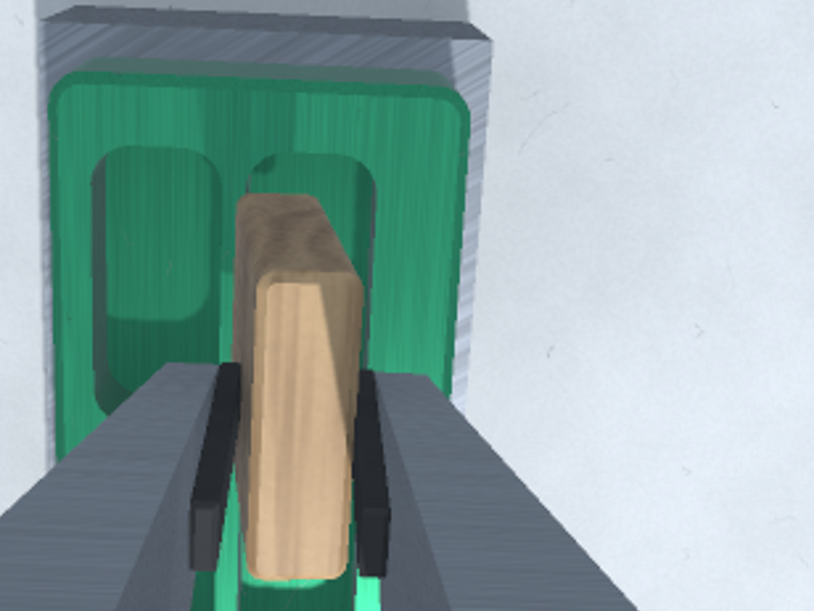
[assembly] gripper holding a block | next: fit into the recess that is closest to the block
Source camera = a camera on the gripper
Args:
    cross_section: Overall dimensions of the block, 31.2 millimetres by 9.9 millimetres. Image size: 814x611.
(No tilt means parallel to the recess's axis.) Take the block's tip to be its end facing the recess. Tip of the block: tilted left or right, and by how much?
Left by 6°
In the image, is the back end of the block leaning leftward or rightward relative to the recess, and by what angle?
Rightward, 6°
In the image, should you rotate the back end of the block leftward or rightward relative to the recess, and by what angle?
Leftward, 6°
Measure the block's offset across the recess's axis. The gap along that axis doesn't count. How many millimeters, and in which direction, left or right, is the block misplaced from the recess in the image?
4.1 mm, left
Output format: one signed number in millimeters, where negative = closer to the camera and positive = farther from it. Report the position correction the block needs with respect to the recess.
1.7
